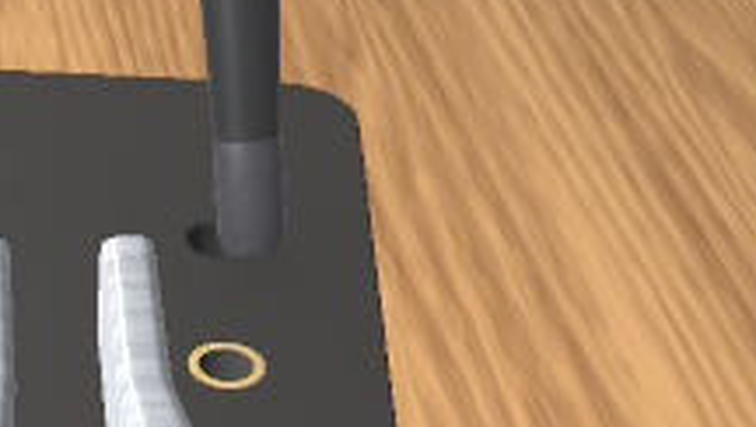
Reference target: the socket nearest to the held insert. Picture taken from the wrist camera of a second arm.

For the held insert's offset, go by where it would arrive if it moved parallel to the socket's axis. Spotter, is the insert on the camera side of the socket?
Yes

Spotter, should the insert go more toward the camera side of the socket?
No

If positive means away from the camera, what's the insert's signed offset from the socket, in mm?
-4.1 mm

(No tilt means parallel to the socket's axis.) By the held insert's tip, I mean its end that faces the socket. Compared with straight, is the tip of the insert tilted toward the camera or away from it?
The tip is tilted 20° toward the camera.

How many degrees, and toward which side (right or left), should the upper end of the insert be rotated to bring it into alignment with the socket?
8° to the right

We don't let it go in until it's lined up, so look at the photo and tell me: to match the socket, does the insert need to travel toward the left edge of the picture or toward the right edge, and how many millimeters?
Toward the left edge, 3.8 mm

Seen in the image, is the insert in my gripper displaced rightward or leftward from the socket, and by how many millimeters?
Rightward, 3.8 mm

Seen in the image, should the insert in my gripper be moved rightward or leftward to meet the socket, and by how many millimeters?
Leftward, 3.8 mm
